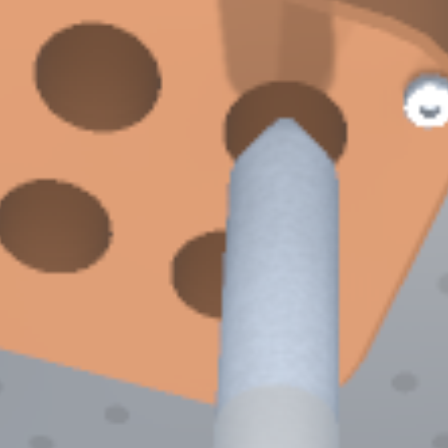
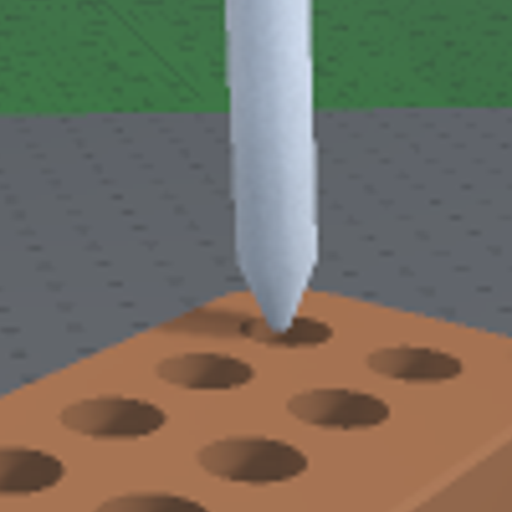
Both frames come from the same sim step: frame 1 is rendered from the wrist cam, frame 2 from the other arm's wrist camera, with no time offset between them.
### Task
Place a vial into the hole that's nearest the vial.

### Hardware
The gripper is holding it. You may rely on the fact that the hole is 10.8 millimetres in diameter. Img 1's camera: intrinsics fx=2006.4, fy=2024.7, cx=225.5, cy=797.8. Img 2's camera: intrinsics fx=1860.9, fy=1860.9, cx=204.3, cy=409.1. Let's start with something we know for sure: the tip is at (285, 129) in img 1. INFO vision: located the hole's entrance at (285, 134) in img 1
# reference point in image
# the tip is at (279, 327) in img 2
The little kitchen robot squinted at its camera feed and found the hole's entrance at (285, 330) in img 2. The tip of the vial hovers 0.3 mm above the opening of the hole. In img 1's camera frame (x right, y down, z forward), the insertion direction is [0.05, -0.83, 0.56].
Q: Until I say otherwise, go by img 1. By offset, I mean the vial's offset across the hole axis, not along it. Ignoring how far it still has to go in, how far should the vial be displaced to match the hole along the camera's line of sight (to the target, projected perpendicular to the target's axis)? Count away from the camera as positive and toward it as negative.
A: +0.7 mm
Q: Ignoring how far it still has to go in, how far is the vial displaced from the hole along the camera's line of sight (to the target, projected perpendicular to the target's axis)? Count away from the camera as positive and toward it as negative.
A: -0.7 mm
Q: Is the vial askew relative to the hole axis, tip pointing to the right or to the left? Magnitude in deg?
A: Left, 1.0°
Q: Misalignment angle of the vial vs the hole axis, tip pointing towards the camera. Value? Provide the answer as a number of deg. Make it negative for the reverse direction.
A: -5.7
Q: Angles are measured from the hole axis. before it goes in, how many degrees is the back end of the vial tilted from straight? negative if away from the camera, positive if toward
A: +5.7°
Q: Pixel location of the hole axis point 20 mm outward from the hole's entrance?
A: (275, 294)
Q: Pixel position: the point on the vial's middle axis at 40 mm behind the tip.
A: (276, 436)
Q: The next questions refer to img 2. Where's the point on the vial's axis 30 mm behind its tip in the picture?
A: (269, 68)
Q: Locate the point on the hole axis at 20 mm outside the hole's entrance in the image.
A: (295, 162)
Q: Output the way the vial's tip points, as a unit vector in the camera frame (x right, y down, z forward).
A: [0.05, 0.94, 0.34]
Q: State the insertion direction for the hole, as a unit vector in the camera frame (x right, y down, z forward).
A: [-0.04, 0.92, 0.38]
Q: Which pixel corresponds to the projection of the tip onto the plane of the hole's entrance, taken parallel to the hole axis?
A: (279, 329)
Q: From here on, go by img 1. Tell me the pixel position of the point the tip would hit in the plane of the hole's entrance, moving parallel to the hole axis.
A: (285, 127)
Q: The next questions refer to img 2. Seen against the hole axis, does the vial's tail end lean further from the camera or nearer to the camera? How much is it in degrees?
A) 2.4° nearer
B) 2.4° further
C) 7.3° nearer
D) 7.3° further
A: B
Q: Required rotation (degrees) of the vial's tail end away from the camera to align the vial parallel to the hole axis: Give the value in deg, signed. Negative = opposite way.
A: -2.4
